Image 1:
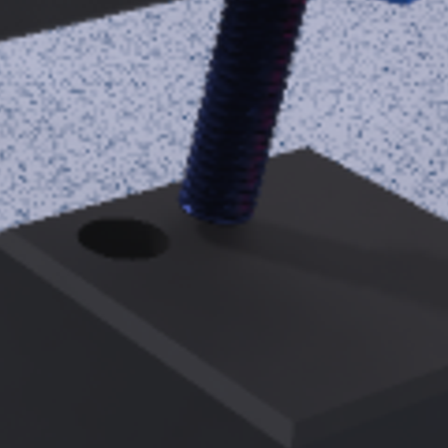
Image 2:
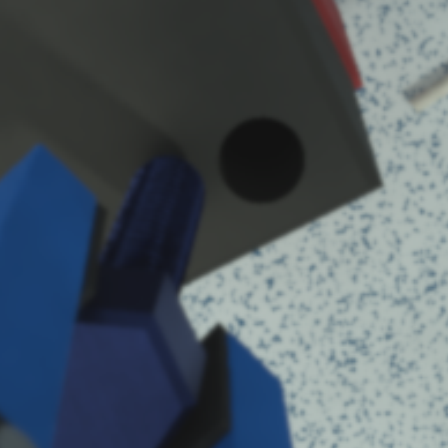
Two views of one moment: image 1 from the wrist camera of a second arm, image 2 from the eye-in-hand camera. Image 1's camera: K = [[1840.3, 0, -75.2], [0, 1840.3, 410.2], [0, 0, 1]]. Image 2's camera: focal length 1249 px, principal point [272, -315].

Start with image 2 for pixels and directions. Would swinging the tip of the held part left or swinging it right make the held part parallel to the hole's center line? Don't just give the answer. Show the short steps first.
Tip at [168, 191]
30 mm back along its center line: [130, 302]
If it were straight, that would be at [154, 308]
The difference has a component of 24.3 px left
At about 9.43 px/mm, that's 24.3 / 9.43 = 2.6 mm
Its rear end leans asin(2.6 / 30) = 5° that way, so its tip points right
Answer: Left
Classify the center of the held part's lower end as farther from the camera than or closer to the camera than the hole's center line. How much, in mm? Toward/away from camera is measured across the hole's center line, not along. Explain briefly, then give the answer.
Image 2: tip at [168, 191], hole at [261, 160]
Image 1: tip at [215, 208], hole at [123, 238]
Let g be the gap along the axis, d the offset away from image 2's camera, and s the offset to the right in image 2
s ≈ -12.1 mm
In image 2 it looks 2.9 mm out along the axis: 0.37 g + 0.93 d + 0.09 s = 2.9
In image 1 it looks 4.9 mm out along the axis: 0.89 g + 0.43 d - 0.11 s = 4.9
Solving: g = 2.4 mm, d = 3.3 mm
Answer: 3.3 mm farther
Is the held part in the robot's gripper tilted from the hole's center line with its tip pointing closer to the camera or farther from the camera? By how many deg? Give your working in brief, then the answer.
Tip at [168, 191]
30 mm back along its center line: [130, 302]
If it were straight, that would be at [154, 308]
The difference has a component of 5.9 px closer to the camera
At about 9.35 px/mm, that's 5.9 / 9.35 = 0.6 mm
Its rear end leans asin(0.6 / 30) = 1° that way, so its tip points farther from the camera
Answer: 1° farther
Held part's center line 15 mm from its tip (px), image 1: [242, 98]
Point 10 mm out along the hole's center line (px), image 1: [132, 164]
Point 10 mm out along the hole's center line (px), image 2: [264, 191]
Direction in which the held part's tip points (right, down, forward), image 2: [0.05, 0.01, 1.00]
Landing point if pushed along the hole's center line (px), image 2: [169, 184]
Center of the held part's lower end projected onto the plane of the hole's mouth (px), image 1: [212, 225]
